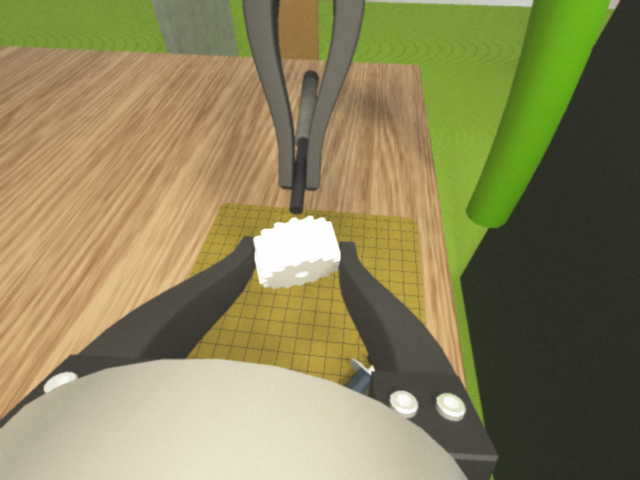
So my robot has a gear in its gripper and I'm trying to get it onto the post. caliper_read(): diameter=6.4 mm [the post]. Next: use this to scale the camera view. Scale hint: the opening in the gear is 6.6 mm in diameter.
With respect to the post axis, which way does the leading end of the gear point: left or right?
Left
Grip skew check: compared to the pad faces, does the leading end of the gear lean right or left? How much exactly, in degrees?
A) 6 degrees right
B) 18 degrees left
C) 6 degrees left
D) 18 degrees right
B
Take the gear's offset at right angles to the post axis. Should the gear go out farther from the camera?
No
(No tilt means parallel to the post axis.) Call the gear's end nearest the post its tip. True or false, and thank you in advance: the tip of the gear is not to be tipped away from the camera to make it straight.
False
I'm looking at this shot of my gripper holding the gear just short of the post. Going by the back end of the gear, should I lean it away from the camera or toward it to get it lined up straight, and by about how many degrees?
Toward the camera, 10°
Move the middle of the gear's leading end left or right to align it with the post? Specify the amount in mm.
Right, 0.1 mm
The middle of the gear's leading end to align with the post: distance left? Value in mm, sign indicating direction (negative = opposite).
-0.1
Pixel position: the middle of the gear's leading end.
(292, 236)
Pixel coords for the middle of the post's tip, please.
(296, 210)
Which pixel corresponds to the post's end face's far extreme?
(295, 214)
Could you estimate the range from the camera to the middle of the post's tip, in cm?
15.2 cm
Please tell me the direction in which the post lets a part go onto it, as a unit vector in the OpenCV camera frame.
[0.05, -0.83, 0.56]
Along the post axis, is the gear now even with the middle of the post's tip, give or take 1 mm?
No
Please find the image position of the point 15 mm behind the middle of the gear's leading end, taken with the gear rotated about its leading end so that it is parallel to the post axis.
(289, 266)
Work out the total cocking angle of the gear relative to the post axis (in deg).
22 degrees
